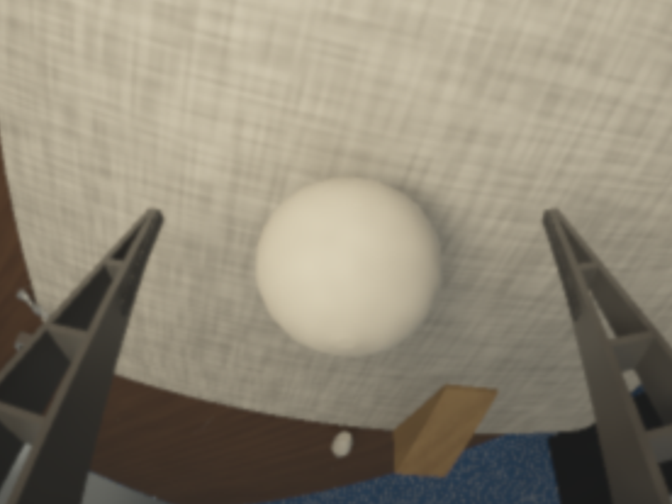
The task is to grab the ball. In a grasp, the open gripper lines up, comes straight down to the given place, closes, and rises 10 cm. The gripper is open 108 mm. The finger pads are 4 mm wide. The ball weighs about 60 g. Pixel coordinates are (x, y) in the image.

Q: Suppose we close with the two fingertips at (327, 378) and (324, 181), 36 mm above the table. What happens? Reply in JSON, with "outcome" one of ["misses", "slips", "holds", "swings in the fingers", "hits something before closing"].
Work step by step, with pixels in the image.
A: Way in: clear.
The fingers overlap it by 21 mm from their tips.
Width at the pads: 53 mm
Once gripped, the pads press on it about 15° from head-on.
Weight: about 60 g
Center of mass: (349, 266), 7 mm horizontally from the middle of where it's gripped
The pads can hold that.
Answer: {"outcome": "holds"}
